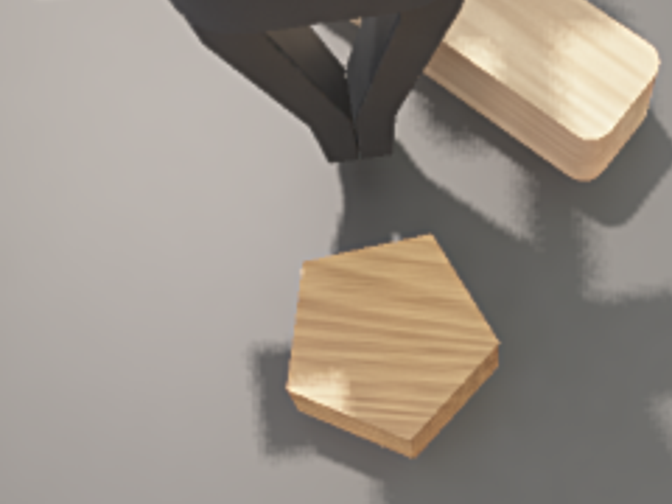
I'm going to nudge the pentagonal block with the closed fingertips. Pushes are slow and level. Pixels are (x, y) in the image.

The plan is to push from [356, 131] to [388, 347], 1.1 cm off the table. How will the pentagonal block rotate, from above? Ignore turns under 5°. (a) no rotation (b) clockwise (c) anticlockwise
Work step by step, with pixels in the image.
In the image, it goes mostly down.
The center of mass is at [388, 345].
The push's line passes through the center of mass.
Pushing down, through the center of mass, slides it with almost no turn.
Answer: a
